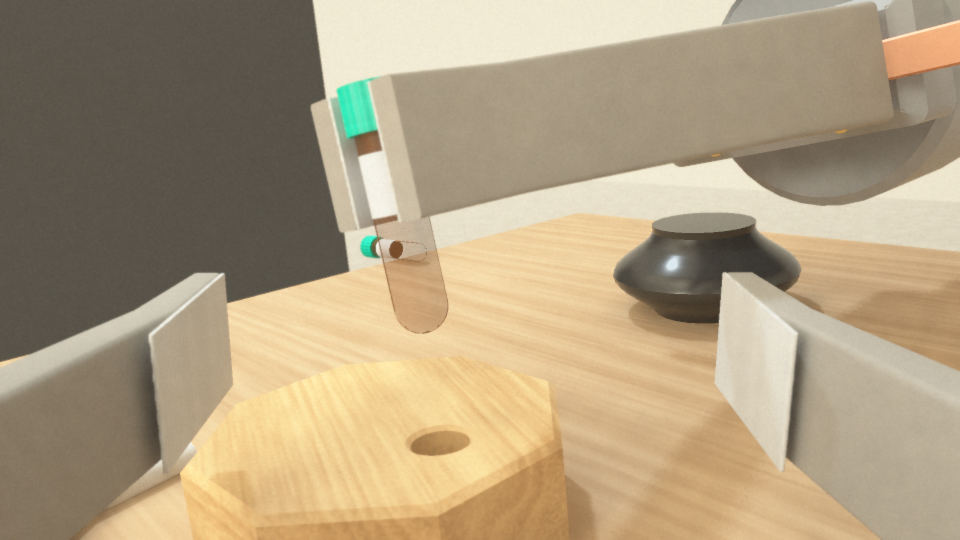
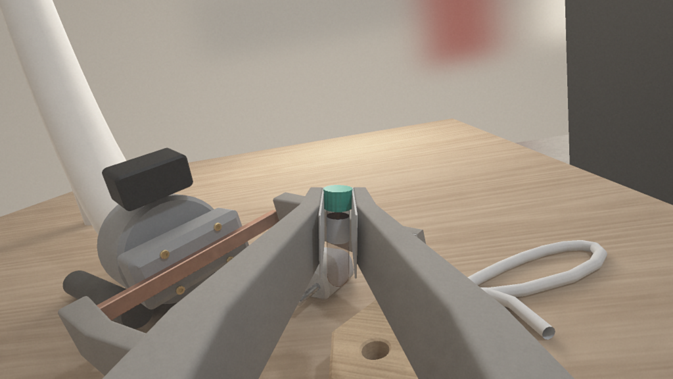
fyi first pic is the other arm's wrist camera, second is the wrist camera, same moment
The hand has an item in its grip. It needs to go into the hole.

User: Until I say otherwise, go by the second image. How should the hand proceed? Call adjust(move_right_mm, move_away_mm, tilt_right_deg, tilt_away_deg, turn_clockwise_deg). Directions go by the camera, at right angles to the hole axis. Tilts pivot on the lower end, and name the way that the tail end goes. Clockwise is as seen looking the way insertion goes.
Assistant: adjust(9.8, -9.0, -10, 1, 0)
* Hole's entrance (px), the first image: (439, 439)
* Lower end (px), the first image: (427, 332)
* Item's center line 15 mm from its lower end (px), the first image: (406, 240)
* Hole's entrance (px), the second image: (375, 348)
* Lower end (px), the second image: (338, 285)
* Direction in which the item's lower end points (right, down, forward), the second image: [0.00, 0.97, 0.25]
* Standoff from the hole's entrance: 24.9 mm
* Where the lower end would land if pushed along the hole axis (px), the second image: (348, 338)
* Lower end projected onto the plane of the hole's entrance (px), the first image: (443, 473)

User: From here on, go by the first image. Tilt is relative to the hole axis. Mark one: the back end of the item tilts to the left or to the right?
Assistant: left

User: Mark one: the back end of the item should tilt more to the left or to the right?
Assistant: right

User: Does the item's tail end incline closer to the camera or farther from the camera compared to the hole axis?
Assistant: Farther

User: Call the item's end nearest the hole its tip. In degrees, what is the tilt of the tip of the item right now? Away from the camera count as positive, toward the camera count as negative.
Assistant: -8.0°
